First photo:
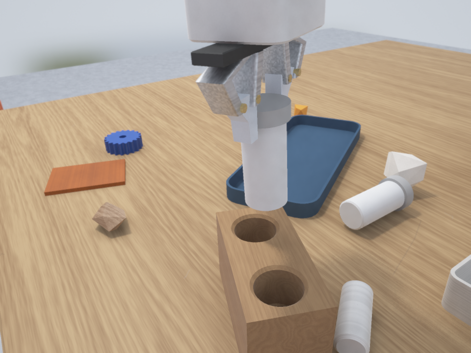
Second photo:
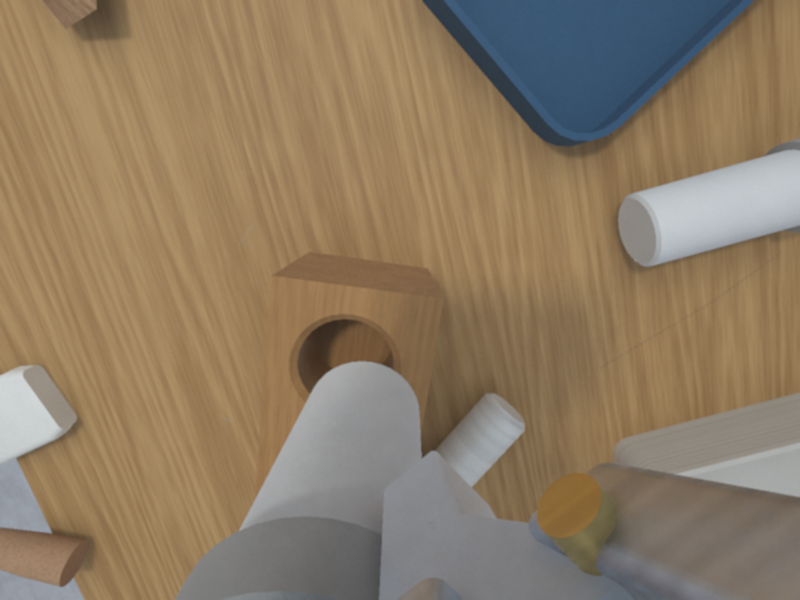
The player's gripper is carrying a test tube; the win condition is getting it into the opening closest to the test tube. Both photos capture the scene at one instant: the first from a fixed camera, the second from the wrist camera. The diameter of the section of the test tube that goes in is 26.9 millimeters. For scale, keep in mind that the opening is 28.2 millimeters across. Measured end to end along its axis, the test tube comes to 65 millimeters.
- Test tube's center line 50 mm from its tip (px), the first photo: [263, 127]
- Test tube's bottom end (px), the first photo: [266, 200]
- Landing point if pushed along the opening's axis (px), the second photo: [368, 377]
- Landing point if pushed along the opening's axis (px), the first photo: [266, 227]
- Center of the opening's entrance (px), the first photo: [255, 227]
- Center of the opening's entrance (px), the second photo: [345, 368]
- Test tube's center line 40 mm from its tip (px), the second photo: [336, 534]

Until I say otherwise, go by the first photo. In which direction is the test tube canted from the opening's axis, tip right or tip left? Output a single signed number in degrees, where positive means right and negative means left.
2

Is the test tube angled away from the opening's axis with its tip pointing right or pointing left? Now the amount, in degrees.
Right, 2°
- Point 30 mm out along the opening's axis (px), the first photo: [254, 188]
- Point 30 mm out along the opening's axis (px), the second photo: [331, 419]
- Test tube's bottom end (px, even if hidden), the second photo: [363, 412]

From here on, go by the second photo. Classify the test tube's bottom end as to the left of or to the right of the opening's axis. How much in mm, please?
Right, 7.1 mm

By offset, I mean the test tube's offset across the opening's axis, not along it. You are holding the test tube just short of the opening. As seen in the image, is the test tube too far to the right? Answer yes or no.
Yes
